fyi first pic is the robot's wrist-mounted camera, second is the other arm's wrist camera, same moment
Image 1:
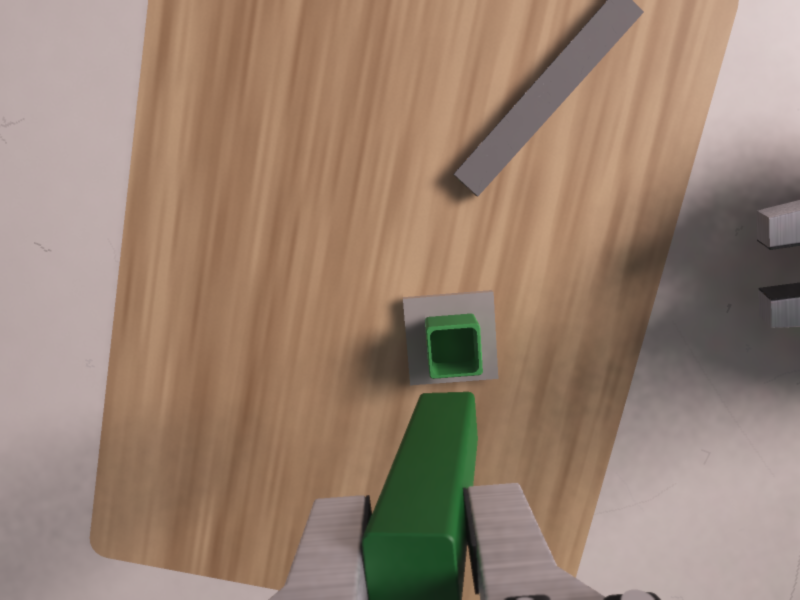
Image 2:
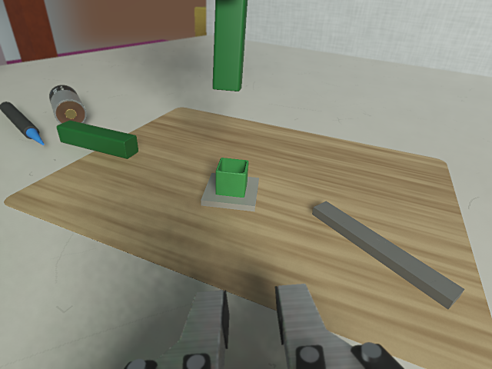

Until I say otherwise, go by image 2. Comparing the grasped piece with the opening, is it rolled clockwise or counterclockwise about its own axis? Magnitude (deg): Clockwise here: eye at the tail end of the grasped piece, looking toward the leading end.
1 degree counterclockwise
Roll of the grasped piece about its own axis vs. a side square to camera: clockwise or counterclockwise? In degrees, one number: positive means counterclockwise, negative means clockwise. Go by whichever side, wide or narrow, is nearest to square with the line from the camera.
-8
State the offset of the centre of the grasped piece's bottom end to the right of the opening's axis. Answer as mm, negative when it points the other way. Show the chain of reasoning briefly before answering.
Leading end at (227, 88), opening at (232, 165)
Gap along the axis ≈ 46.7 mm
Pushed straight in, it lands at (225, 160)
Its miss has a component of 7.4 px left
Scale that way ≈ 1.55 px/mm
Offset = 7.4 / 1.55 = 4.8 mm
=> -4.8
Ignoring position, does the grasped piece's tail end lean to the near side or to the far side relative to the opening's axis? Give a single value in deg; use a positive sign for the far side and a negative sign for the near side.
9
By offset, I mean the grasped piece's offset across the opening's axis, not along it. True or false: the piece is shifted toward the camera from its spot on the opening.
False
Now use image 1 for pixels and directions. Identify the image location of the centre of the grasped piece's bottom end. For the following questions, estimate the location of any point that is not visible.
(448, 418)
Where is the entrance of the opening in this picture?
(454, 351)
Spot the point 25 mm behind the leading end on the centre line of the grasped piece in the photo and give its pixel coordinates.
(438, 459)
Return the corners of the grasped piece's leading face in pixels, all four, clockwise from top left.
(418, 392), (474, 390), (478, 444), (423, 444)
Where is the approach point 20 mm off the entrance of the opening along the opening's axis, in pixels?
(459, 368)
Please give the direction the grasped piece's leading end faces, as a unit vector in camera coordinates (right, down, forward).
[0.17, -0.19, 0.97]
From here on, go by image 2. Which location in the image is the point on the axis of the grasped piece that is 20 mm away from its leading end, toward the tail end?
(229, 51)
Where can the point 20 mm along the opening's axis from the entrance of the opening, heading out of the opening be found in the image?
(233, 136)
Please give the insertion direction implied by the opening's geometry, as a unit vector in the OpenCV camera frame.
[-0.05, 0.84, 0.54]
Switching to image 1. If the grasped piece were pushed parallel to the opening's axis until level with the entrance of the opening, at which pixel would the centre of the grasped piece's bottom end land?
(439, 368)
